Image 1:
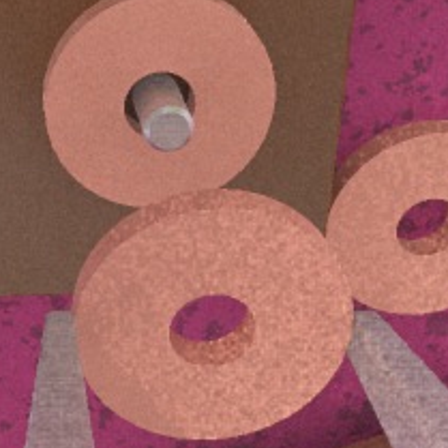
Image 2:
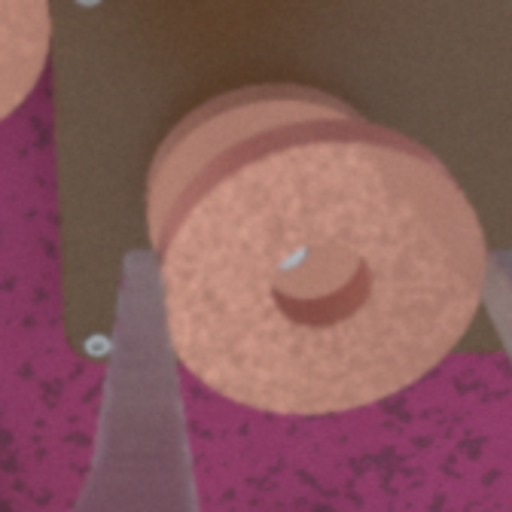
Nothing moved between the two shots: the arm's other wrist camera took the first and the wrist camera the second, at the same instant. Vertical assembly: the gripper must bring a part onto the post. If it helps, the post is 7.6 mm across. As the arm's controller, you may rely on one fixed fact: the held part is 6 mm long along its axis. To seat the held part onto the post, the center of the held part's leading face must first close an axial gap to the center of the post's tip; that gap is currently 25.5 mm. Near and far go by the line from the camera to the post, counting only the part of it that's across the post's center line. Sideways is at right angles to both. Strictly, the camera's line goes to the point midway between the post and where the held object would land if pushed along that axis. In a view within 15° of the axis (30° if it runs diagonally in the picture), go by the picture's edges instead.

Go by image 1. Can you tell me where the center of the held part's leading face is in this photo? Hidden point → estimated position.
(205, 307)
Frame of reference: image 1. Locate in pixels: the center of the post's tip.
(169, 131)
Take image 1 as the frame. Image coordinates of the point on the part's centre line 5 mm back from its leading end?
(211, 327)
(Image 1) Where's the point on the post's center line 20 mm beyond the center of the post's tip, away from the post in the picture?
(192, 189)
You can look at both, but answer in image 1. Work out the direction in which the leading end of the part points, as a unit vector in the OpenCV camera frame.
[0.03, -0.48, 0.88]
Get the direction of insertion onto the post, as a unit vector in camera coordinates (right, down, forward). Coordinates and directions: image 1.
[0.00, -0.48, 0.88]
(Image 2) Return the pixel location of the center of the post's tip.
(284, 250)
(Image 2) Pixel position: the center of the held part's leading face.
(311, 258)
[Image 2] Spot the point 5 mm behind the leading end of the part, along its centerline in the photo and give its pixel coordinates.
(320, 282)
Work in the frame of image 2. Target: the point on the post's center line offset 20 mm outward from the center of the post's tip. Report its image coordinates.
(309, 336)
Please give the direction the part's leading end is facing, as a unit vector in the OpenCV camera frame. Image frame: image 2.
[-0.03, -0.47, 0.88]
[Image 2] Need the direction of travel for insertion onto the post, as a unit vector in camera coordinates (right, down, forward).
[0.00, -0.48, 0.88]
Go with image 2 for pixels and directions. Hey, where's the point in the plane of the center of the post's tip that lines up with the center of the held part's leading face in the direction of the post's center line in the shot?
(277, 154)
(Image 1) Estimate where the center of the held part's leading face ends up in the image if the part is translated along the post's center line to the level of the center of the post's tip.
(175, 220)
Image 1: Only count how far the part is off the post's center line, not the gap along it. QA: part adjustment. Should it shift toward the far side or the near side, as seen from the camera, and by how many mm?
Near side, 15 mm
